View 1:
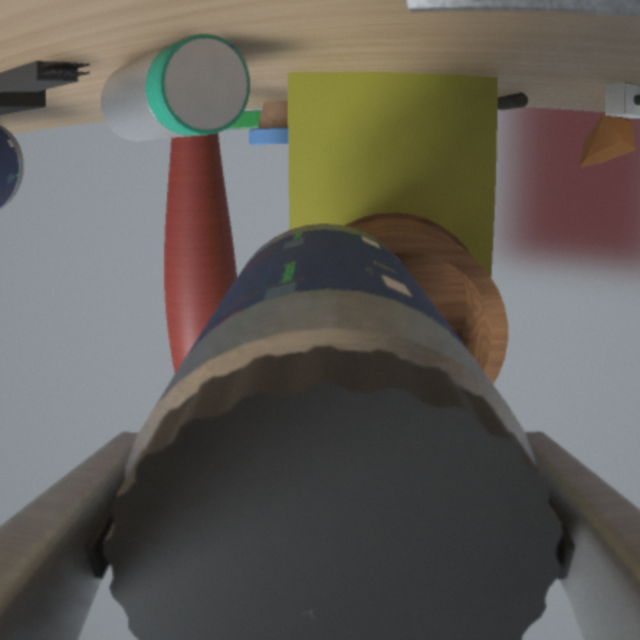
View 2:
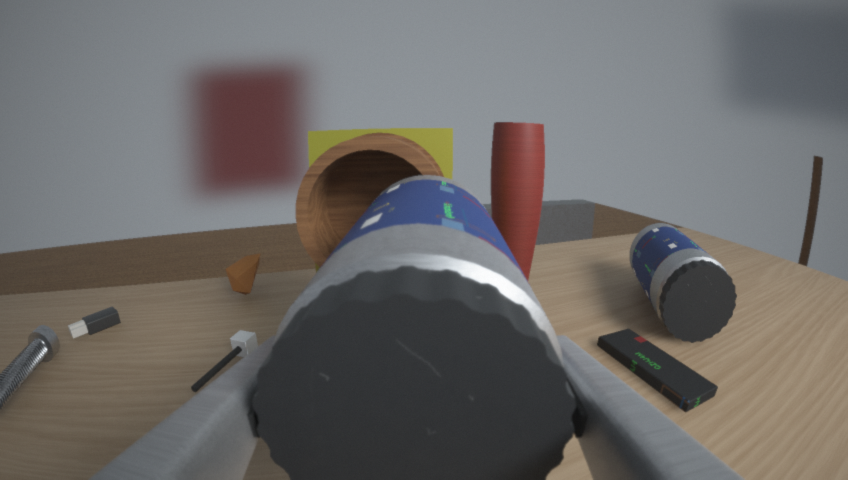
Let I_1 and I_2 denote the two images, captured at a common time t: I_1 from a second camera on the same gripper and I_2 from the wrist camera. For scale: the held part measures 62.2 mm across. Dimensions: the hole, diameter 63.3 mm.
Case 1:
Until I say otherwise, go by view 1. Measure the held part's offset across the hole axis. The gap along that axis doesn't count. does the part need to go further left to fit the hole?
no
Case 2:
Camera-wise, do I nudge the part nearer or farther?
farther
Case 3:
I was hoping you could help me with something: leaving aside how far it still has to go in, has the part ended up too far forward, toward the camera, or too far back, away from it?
forward
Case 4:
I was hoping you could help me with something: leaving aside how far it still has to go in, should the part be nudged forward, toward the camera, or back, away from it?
back
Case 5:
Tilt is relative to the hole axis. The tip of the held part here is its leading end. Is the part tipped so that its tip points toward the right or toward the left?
Its tip points toward the left.
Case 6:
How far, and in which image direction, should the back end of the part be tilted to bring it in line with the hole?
2° to the left
